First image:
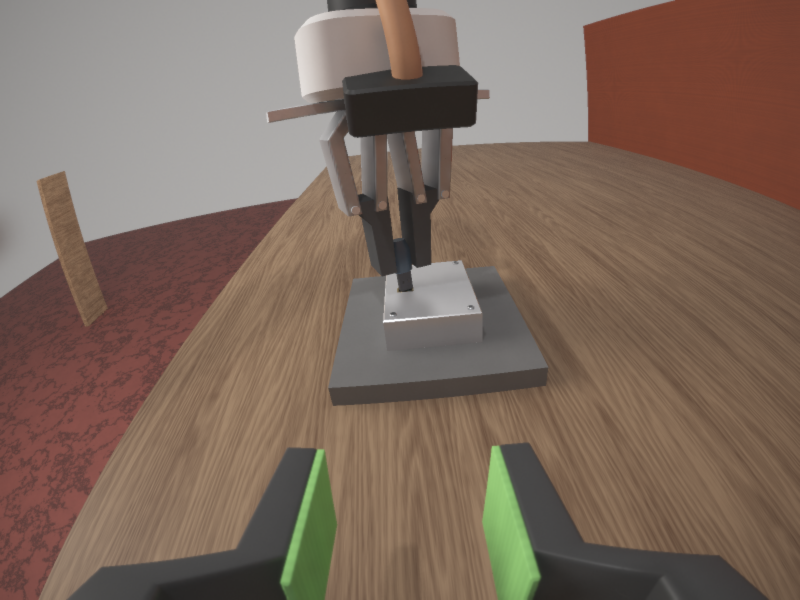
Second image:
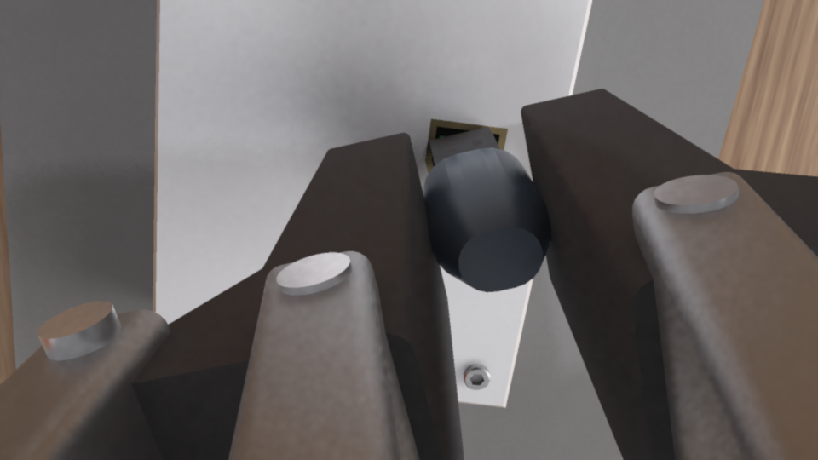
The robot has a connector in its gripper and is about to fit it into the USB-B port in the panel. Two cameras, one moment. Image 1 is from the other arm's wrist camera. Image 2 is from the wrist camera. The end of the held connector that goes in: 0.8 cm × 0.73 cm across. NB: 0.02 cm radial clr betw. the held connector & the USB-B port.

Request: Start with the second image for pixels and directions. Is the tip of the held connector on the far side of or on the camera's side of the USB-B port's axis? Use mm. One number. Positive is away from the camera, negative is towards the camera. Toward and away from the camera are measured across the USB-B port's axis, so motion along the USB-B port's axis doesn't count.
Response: 0.0
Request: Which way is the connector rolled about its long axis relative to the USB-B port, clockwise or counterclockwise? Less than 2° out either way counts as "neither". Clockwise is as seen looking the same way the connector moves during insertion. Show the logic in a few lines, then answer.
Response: Across its tip, its midline runs from [434, 165] to [493, 152]
Matched to the USB-B port, that would run from [434, 155] to [493, 162]
So it's rolled about 20° counterclockwise
Answer: Counterclockwise
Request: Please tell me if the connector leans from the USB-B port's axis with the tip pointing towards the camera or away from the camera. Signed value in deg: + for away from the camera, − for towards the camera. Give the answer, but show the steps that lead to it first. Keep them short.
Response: If it were straight, the connector would be seen about 17° from end-on
It's seen about 19° from end-on
Its back end leans 19 - 17 = 2° away from the camera, so its tip points towards the camera
Answer: -2
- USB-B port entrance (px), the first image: [405, 288]
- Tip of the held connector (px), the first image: [405, 288]
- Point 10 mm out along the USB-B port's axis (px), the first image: [403, 273]
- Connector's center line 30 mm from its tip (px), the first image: [398, 242]
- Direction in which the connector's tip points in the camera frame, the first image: [0.15, 0.89, 0.43]
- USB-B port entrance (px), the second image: [463, 158]
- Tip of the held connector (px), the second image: [464, 158]
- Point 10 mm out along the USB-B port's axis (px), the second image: [469, 181]
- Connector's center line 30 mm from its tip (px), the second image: [498, 252]
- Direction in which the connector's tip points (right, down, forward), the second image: [-0.04, -0.39, 0.92]
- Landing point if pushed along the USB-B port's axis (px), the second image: [463, 158]
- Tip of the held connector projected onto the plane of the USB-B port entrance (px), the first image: [405, 288]
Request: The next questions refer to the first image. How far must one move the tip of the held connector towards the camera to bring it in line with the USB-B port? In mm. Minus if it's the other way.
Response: 0.0
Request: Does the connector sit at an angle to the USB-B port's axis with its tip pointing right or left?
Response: Right
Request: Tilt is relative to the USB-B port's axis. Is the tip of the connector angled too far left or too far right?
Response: Too far right
